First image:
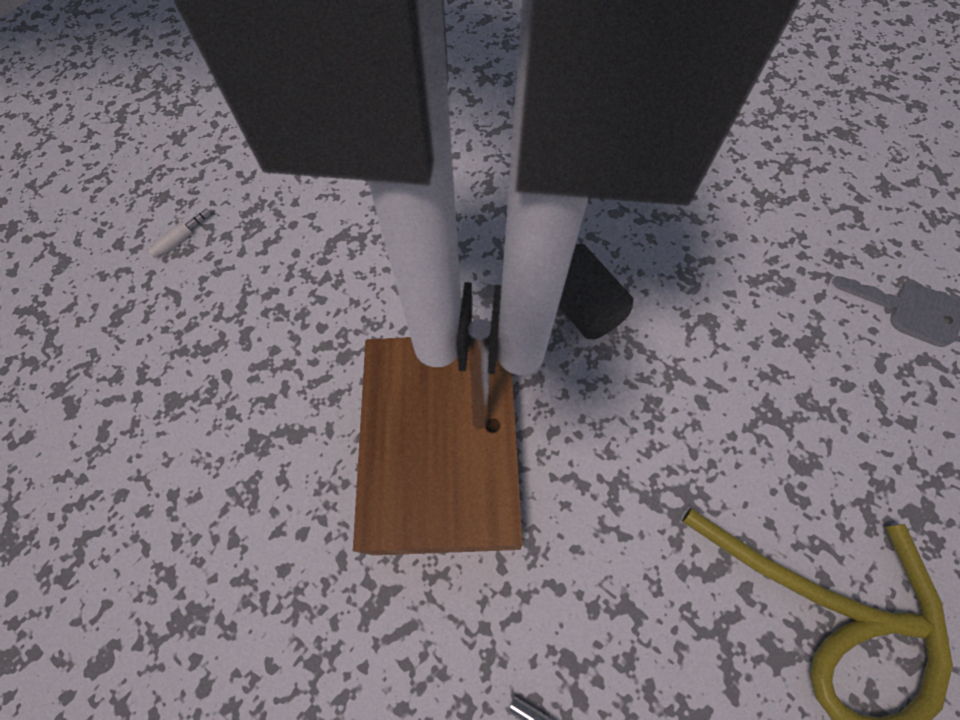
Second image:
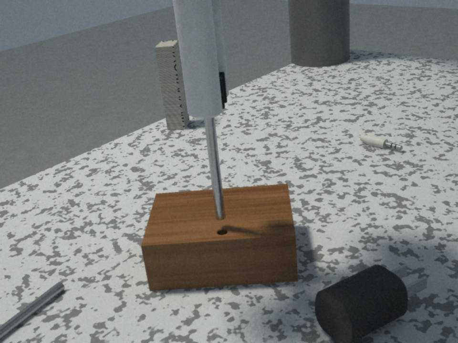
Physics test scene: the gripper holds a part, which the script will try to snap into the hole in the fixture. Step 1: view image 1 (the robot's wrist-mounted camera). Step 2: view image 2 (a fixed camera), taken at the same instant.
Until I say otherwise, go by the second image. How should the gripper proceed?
Tilt the part's upper end 3° away from the viewer, pivoting on its tip. Move the part 0.4 cm toward the viewer. Then guide it straight in.
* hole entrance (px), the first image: [492, 425]
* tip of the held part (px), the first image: [479, 421]
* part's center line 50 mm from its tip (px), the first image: [479, 367]
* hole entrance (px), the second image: [222, 231]
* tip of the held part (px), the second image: [220, 217]
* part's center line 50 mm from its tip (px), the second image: [210, 131]
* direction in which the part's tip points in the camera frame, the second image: [0.09, 0.87, 0.48]
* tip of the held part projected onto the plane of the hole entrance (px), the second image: [221, 227]
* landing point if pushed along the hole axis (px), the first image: [480, 426]
